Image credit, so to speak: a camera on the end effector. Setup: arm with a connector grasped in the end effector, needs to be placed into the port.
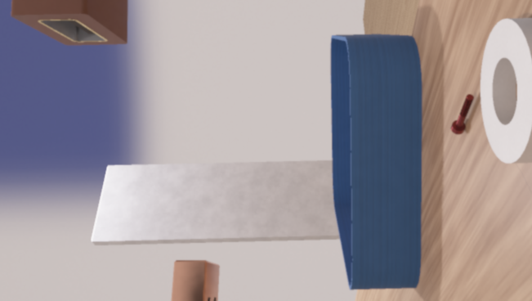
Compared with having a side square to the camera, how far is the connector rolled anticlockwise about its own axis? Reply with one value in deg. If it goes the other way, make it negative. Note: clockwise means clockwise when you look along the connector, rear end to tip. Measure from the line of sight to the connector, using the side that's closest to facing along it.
11
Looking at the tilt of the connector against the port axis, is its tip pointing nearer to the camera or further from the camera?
Further
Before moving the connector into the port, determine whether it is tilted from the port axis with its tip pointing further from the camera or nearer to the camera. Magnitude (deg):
Further, 11 degrees
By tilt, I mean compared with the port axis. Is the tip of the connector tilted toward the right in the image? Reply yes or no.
yes
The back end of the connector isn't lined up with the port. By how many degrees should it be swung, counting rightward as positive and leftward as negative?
+5°
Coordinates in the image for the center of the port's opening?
(75, 31)
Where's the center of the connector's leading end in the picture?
(198, 262)
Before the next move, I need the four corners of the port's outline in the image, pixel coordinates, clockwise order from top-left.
(38, 20), (74, 19), (106, 40), (75, 41)
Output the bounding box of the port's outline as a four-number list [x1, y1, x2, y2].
[38, 19, 106, 41]
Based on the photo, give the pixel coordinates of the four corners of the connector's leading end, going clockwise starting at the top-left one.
(173, 260), (206, 260), (220, 264), (191, 264)
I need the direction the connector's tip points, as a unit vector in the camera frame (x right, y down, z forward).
[0.00, -0.94, 0.33]
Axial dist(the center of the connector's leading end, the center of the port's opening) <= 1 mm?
No
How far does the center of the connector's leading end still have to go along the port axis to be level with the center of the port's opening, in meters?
0.0350 m
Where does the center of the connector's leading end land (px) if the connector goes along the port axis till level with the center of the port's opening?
(198, 28)
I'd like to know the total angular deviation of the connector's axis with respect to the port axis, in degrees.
12 degrees
